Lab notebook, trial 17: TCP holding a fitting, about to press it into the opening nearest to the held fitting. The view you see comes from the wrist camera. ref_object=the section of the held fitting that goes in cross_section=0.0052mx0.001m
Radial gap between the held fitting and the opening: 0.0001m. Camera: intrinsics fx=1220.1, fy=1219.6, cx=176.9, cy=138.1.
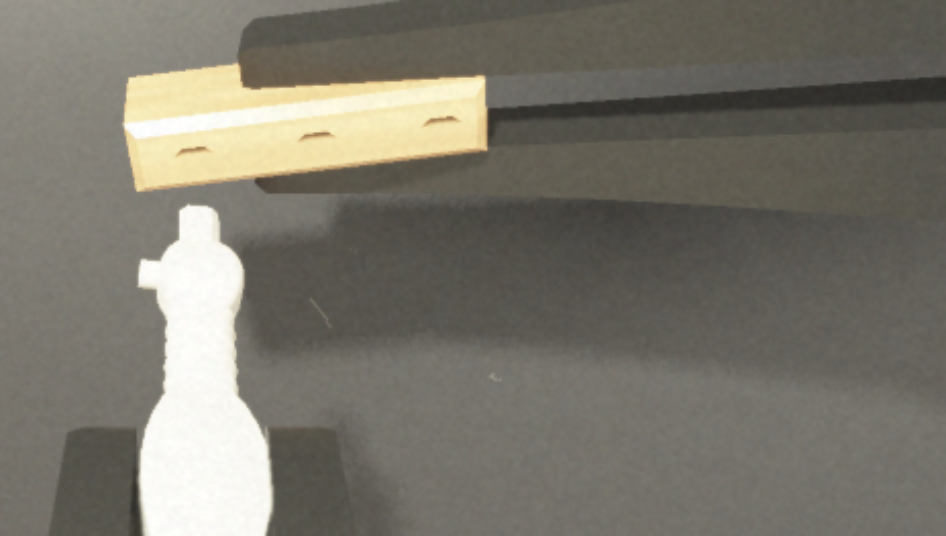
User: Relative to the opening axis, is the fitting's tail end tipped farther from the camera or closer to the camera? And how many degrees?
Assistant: 0°

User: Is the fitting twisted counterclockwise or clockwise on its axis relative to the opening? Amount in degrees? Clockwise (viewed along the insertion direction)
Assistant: 16° clockwise

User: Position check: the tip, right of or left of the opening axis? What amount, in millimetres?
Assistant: 0.9 mm right

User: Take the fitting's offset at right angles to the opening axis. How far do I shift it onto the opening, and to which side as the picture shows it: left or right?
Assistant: 0.9 mm to the left

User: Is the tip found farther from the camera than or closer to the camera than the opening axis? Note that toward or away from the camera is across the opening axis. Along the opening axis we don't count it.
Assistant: Farther

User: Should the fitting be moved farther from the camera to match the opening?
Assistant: No
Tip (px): (199, 209)
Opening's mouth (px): (193, 151)
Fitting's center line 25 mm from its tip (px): (200, 329)
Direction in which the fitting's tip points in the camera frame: [0.01, -0.50, 0.87]
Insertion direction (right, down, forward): [0.01, -0.50, 0.87]
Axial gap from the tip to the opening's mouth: 13.6 mm
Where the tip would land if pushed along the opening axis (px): (199, 156)
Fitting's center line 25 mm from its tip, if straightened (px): (200, 329)
